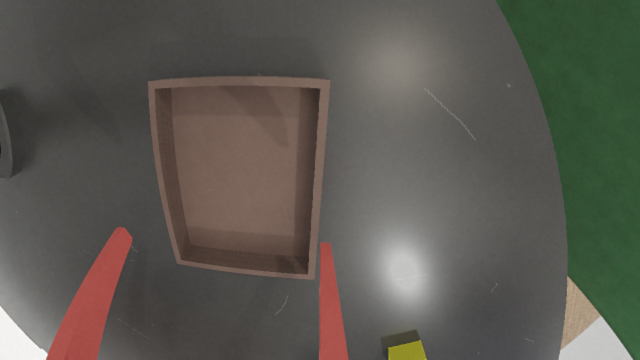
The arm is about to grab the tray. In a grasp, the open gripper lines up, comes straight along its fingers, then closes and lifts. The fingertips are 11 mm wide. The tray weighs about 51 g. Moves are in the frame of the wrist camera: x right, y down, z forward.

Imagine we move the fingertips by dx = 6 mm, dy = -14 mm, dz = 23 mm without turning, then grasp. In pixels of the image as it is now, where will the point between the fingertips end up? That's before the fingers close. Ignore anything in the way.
(237, 208)

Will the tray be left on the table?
No
